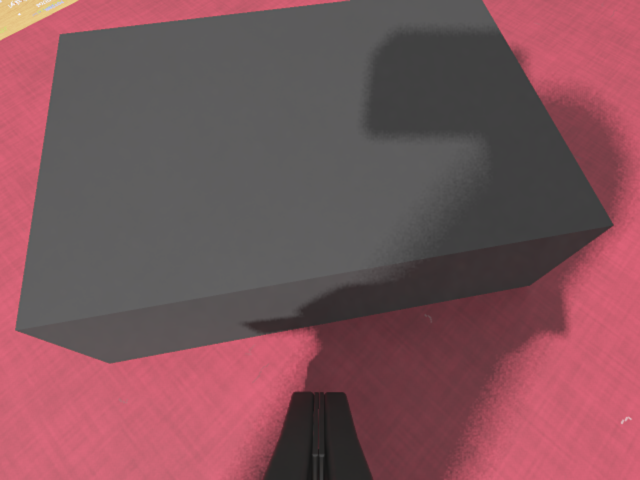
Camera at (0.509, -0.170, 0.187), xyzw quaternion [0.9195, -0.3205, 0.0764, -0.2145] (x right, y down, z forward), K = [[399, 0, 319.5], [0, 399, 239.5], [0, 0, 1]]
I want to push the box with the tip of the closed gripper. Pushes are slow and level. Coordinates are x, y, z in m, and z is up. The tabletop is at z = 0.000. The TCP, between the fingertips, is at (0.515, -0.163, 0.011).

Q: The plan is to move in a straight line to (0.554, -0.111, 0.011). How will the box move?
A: It slides along with almost no turn.

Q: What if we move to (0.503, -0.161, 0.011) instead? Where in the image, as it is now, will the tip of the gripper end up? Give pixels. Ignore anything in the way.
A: (293, 428)

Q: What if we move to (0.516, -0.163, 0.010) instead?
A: (320, 411)

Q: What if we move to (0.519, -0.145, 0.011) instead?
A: (299, 370)

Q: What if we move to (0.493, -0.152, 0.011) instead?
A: (259, 426)
